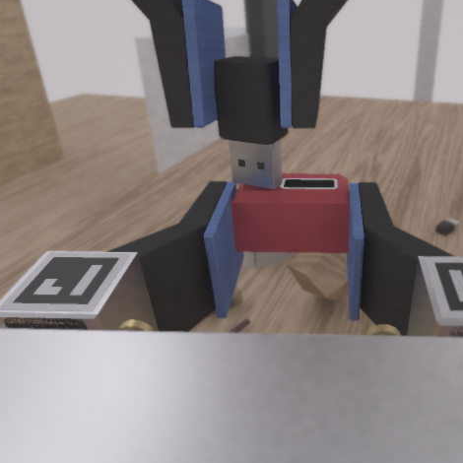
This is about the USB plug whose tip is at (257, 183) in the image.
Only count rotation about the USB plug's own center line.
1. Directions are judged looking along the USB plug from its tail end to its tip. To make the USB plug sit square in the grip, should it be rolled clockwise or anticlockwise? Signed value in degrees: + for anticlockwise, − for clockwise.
21
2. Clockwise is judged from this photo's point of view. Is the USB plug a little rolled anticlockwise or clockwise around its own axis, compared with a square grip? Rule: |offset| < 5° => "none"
Clockwise
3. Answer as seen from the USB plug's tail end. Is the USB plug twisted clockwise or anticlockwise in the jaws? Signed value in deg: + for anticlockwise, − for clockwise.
-21
